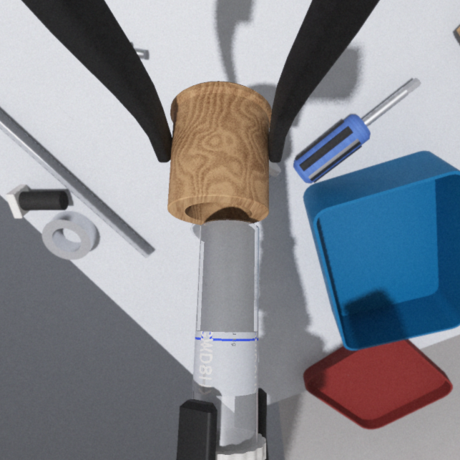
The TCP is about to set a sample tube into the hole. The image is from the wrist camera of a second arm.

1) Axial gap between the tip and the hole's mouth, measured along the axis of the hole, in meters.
0.0025 m
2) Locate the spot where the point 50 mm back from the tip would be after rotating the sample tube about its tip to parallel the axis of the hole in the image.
[226, 346]
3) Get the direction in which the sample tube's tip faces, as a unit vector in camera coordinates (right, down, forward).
[0.02, -0.97, 0.22]
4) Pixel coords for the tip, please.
[229, 226]
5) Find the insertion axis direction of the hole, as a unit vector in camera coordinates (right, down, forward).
[0.02, -0.98, 0.22]
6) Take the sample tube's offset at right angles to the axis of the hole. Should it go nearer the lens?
Yes
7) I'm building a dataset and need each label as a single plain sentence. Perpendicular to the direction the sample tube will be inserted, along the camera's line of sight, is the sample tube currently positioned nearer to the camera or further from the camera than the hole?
It is positioned further from the camera.
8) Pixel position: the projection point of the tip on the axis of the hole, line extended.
[218, 219]
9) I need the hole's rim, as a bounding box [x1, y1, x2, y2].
[185, 202, 251, 222]
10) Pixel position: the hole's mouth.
[218, 213]
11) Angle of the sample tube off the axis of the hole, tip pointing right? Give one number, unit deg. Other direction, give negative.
0
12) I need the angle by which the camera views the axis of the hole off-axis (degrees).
72°
